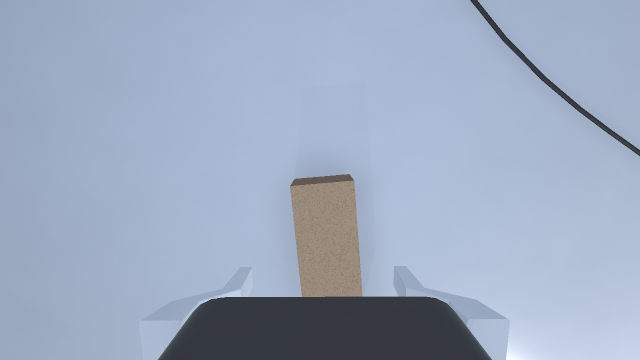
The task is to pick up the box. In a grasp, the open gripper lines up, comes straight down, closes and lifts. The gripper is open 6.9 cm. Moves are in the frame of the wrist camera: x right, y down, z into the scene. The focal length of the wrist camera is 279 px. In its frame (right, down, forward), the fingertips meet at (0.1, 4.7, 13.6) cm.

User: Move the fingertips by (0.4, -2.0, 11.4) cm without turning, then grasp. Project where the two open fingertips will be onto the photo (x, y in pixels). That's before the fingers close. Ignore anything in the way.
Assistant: (287, 210) and (364, 210)

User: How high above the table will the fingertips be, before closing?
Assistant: 2.3 cm

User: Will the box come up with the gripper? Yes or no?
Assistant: Yes

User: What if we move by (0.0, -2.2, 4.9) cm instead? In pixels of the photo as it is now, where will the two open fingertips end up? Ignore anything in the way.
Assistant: (270, 218) and (374, 217)

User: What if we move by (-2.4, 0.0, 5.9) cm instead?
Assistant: (237, 247) and (336, 247)

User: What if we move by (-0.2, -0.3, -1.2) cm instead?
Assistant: (240, 279) and (395, 278)

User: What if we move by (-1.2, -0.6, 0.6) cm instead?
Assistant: (231, 261) and (367, 260)

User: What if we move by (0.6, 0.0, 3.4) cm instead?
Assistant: (275, 257) and (388, 257)

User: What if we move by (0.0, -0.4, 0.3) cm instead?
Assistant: (254, 266) and (391, 266)

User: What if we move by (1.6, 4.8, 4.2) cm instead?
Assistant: (292, 328) and (400, 327)
